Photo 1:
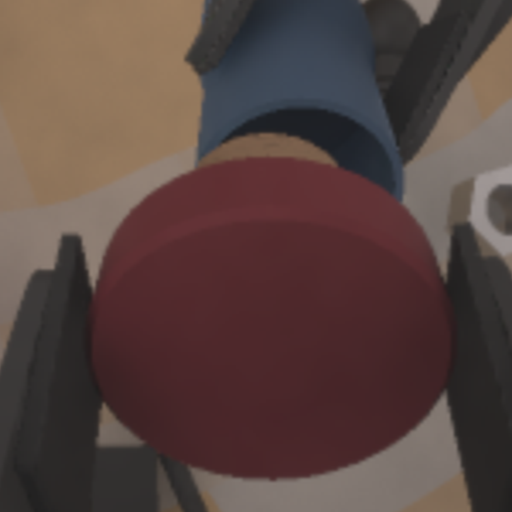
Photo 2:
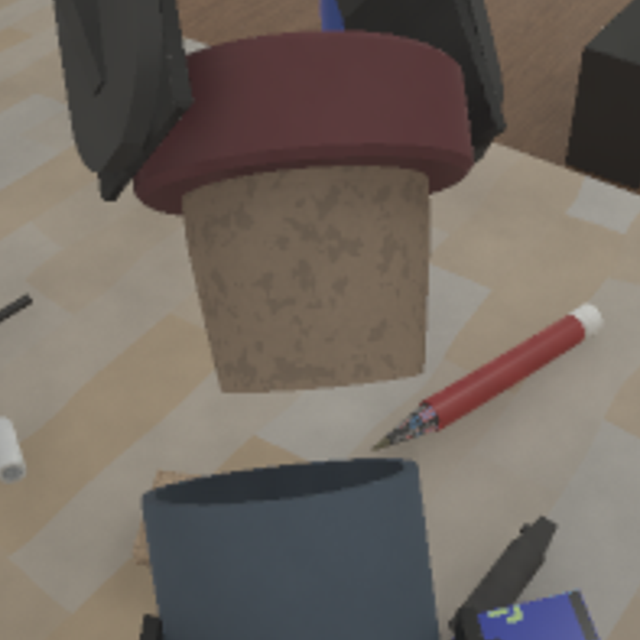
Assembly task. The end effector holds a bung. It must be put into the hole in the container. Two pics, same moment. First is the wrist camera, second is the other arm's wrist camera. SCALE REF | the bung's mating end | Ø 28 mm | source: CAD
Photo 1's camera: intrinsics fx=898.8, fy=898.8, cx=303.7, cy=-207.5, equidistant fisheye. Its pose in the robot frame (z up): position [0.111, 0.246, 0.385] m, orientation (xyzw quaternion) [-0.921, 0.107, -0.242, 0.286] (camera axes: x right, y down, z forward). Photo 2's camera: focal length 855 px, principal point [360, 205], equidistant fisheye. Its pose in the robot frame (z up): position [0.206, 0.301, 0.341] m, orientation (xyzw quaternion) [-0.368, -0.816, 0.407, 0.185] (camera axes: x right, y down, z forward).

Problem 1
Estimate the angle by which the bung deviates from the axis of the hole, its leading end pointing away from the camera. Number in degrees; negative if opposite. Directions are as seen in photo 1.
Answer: 3
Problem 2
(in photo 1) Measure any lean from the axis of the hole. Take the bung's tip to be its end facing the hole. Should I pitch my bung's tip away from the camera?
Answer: No.
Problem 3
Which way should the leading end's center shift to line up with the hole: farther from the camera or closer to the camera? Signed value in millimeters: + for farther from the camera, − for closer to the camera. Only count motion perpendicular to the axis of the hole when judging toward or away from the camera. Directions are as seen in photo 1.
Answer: 4.3
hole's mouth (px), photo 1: [299, 191]
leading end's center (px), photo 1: [267, 207]
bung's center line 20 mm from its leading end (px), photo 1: [269, 289]
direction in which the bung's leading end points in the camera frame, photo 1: [-0.05, -0.06, 1.00]
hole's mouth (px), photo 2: [279, 480]
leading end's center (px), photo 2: [322, 382]
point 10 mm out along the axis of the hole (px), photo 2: [268, 394]
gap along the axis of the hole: 10.7 mm
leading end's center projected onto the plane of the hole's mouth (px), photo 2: [334, 475]
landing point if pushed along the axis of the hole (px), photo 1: [266, 169]
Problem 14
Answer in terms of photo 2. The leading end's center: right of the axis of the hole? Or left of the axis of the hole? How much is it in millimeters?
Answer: 6.3 mm right
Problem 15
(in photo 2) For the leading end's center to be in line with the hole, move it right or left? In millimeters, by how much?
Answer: 6.3 mm left
